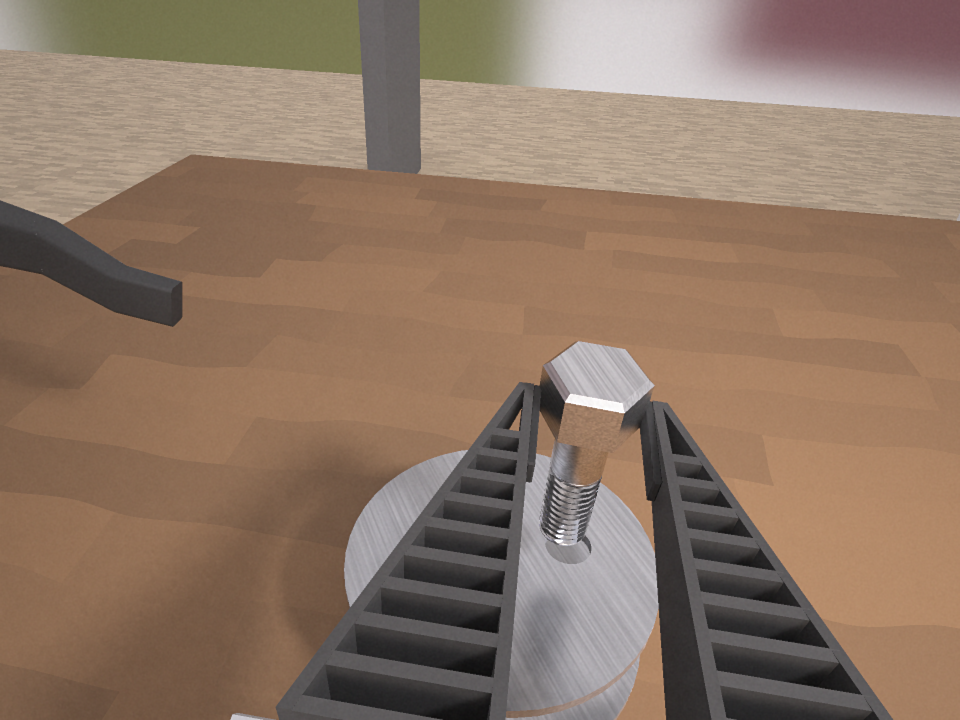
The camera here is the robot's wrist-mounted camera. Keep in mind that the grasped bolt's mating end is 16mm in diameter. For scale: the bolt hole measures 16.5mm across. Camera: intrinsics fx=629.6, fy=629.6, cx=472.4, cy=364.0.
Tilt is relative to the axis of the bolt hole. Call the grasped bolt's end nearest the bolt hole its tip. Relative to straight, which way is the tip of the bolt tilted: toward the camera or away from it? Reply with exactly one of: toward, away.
away

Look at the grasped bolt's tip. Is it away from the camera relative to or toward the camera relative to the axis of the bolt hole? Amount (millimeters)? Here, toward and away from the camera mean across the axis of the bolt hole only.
Toward, 11.6 mm

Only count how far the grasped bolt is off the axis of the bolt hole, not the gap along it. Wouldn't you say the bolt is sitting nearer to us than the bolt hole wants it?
Yes

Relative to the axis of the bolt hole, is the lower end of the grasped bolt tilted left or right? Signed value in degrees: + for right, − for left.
-2

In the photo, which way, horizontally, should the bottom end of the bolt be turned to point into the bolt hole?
Right
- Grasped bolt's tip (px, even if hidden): (562, 526)
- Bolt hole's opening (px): (568, 545)
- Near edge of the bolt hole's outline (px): (565, 563)
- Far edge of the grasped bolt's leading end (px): (565, 508)
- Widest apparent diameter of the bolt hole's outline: 47 px
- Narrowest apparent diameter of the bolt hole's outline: 36 px
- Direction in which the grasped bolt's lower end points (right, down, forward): [-0.05, 0.77, 0.64]
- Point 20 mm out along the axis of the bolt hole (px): (575, 506)
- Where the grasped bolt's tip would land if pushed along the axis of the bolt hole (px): (555, 569)
